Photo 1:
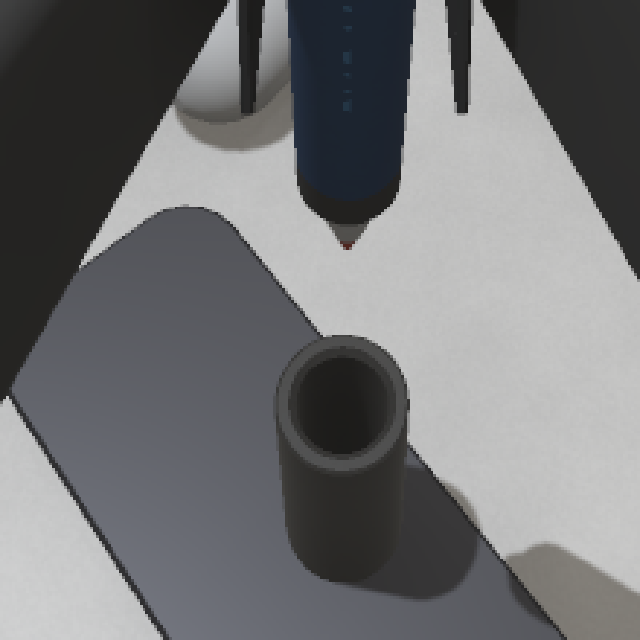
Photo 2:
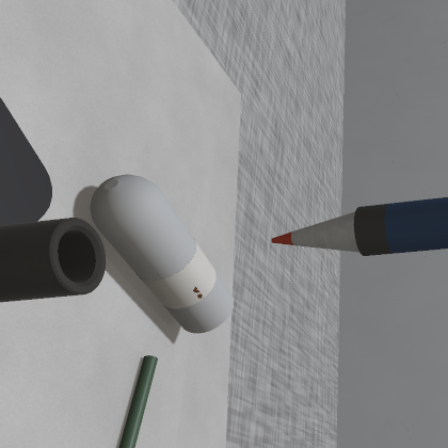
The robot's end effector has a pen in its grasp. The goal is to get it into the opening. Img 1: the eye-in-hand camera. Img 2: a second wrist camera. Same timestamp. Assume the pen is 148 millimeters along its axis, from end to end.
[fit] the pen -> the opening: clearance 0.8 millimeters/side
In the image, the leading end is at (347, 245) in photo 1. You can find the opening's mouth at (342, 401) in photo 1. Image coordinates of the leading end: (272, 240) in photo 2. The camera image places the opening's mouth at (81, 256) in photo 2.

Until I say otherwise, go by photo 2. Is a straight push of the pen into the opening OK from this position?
No. Swing the pen's back end 6° away from the camera, pivoting on its leading end. Shift the pen 0.8 mm up in the image. Then guide it straight in.
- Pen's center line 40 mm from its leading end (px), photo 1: (350, 77)
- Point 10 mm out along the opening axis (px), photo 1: (341, 369)
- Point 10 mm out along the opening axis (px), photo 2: (124, 251)
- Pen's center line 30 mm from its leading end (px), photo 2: (412, 226)
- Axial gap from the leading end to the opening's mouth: 43.1 mm
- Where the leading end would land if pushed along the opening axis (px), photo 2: (80, 259)
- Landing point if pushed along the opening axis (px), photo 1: (348, 404)
